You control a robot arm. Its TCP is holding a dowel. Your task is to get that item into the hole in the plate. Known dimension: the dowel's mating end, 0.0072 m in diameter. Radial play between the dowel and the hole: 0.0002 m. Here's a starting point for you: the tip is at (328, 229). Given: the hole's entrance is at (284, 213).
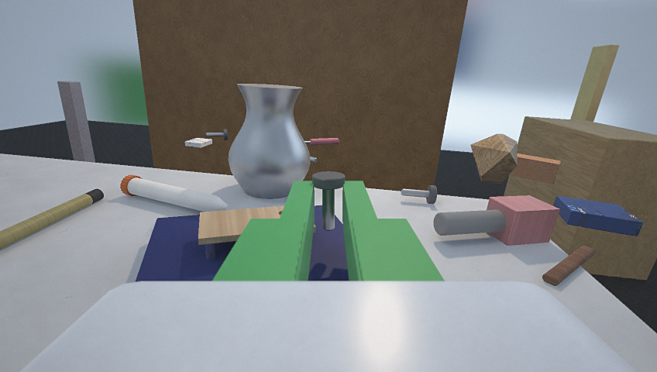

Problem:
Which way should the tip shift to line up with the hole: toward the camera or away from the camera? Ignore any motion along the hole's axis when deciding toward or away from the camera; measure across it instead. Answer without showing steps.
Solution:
Away
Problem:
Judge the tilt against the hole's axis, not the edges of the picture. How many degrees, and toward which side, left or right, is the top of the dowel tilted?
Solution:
3 degrees, left
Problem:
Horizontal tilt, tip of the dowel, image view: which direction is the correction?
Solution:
Left
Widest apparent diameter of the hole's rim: 12 px
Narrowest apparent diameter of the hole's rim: 5 px
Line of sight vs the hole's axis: 65°
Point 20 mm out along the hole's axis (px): (284, 184)
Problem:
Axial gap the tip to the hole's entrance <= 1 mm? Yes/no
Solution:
Yes
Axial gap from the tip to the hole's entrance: 0 mm
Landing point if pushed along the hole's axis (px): (328, 229)
